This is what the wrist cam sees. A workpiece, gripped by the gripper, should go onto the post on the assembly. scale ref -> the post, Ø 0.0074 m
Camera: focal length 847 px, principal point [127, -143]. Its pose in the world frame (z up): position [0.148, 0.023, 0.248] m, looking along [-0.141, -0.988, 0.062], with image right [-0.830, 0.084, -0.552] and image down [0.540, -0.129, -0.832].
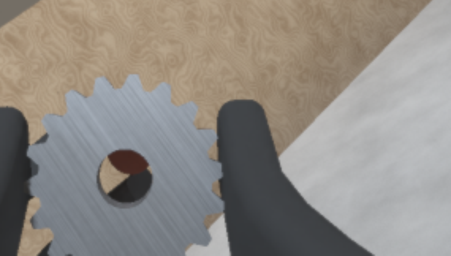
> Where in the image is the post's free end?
[130, 148]
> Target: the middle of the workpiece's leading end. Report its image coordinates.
[126, 174]
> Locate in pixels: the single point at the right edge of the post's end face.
[155, 148]
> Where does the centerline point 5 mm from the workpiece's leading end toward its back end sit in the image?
[125, 177]
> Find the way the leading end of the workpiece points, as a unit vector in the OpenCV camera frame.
[0.03, 0.29, 0.96]
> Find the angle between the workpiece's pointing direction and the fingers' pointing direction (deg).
28.7°
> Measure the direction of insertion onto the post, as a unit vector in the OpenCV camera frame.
[0.03, 0.29, 0.96]
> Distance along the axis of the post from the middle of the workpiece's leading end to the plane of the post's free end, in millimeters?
Hard to tell from nearly end-on: roughly 0 to 4 mm. A look from the side would settle it.
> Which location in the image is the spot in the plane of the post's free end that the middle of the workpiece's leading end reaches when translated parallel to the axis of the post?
[126, 173]
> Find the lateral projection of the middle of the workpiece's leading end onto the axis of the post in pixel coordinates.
[130, 149]
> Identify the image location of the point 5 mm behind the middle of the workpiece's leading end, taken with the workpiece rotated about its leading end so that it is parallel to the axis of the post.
[125, 177]
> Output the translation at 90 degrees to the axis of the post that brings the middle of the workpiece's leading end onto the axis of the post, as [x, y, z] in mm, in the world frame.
[-2.5, -0.5, 2.6]
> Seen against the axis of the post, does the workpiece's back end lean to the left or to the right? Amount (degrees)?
0.0°
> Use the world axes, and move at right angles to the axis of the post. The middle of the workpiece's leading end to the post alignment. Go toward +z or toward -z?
+z
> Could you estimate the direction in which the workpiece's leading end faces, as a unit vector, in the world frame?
[0.00, -0.98, -0.20]
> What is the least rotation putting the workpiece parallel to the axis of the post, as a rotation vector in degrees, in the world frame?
[0, 0, 0]
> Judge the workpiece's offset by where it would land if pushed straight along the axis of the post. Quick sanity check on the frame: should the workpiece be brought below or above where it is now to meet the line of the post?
Above
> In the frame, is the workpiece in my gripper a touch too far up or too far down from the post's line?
down
